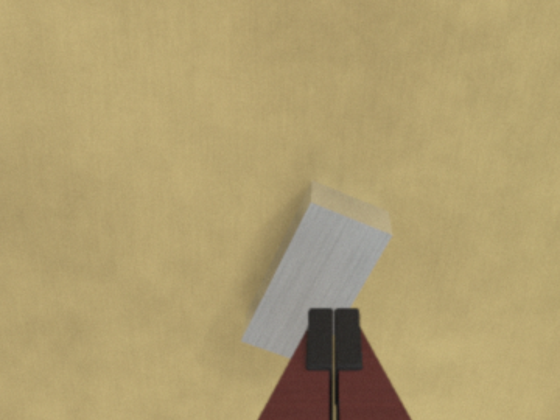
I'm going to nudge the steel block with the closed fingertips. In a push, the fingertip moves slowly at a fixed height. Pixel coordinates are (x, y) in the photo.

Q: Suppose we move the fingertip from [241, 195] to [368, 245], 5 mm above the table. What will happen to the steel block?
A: It slides, and turns clockwise by about 50° (seen from above).
